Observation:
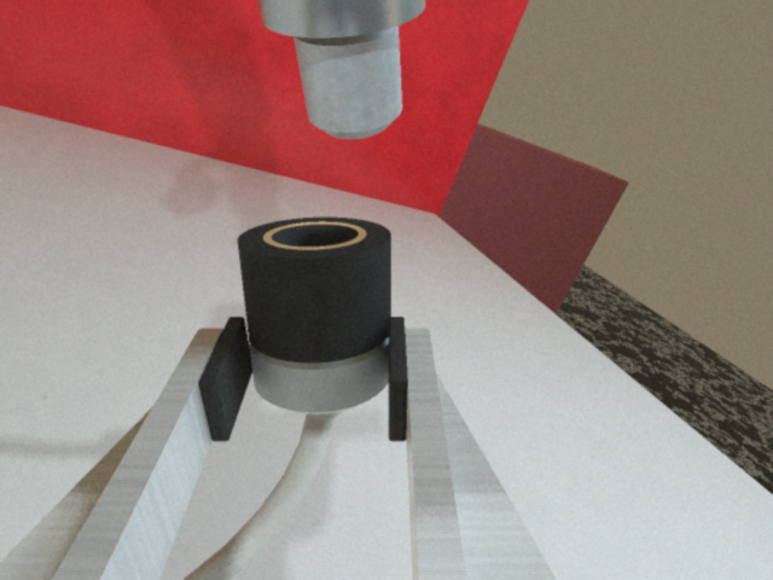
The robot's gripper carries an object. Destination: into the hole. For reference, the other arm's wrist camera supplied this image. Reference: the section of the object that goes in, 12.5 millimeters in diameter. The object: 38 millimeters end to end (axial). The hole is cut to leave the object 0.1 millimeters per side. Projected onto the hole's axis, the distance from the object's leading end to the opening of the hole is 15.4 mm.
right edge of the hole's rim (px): x=358, y=233
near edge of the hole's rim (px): x=314, y=247
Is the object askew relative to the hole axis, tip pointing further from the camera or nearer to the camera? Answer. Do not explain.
further
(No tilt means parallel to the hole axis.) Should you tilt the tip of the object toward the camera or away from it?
toward
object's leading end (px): x=356, y=123
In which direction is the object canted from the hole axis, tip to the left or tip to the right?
right
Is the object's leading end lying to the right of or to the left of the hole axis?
right
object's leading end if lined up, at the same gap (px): x=308, y=124
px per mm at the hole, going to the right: 6.9
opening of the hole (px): x=315, y=234
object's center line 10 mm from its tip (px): x=347, y=45
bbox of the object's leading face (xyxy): [324, 109, 388, 139]
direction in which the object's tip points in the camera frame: [0.07, 0.72, 0.69]
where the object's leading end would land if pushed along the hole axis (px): x=359, y=234
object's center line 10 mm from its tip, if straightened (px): x=354, y=41
